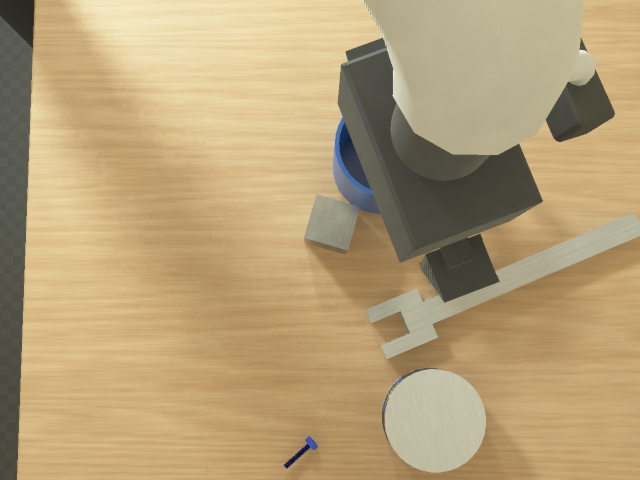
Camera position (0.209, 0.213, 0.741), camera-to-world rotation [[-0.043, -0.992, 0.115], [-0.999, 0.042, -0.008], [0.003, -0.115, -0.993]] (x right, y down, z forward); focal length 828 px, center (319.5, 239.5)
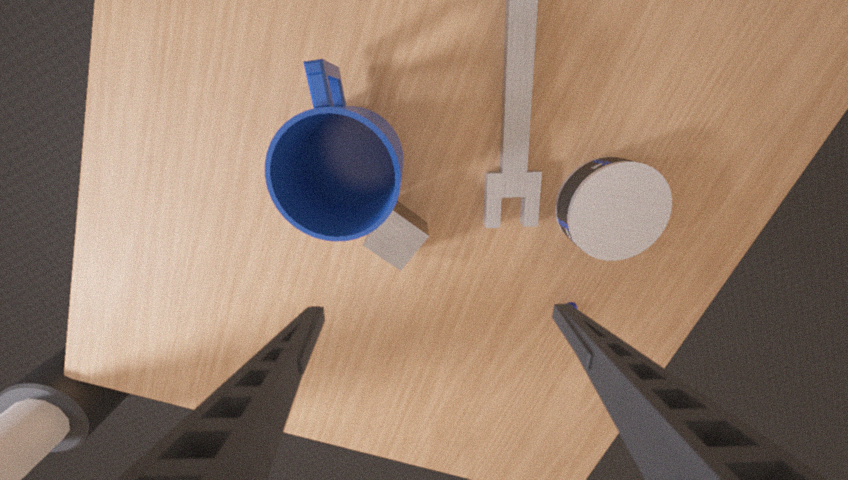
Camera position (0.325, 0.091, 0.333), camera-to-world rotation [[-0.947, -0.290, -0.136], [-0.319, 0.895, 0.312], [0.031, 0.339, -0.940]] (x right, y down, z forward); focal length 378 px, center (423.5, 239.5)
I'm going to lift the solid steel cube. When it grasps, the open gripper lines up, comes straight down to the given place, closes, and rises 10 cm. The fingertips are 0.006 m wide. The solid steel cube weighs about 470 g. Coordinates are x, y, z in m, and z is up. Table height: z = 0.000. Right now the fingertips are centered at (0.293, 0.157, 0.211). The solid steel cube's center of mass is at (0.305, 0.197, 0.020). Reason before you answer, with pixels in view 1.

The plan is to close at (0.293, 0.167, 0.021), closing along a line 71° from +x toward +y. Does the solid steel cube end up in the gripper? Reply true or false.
Open fingertips: (319, 223) and (412, 250)
Their height above the table: 0.021 m
Way in: a finger hits the solid steel cube at (319, 217).
Answer: false
